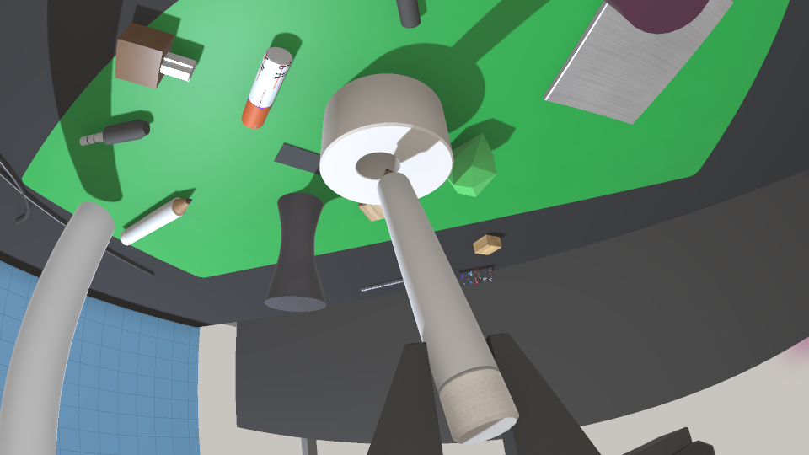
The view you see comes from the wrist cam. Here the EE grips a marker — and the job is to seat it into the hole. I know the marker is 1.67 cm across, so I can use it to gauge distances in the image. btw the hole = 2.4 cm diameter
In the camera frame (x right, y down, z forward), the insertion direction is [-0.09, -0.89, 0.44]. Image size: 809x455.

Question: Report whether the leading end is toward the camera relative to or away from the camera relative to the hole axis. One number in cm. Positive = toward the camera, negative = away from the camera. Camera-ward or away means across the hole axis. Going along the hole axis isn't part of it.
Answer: -0.28

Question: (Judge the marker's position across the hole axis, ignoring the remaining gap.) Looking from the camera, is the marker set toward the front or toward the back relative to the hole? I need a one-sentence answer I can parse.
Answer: It is set toward the back.

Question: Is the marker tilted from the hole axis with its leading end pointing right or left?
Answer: Left

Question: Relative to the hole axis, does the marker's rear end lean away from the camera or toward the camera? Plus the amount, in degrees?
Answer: Toward, 28.2 degrees
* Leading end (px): [387, 170]
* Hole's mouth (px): [378, 166]
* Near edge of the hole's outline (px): [377, 152]
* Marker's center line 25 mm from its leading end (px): [395, 191]
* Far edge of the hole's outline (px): [379, 179]
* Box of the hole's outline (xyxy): [356, 152, 400, 179]
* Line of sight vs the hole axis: 52.7 degrees
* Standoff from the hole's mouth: 0.05 cm
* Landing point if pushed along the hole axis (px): [387, 169]
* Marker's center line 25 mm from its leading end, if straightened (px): [389, 209]
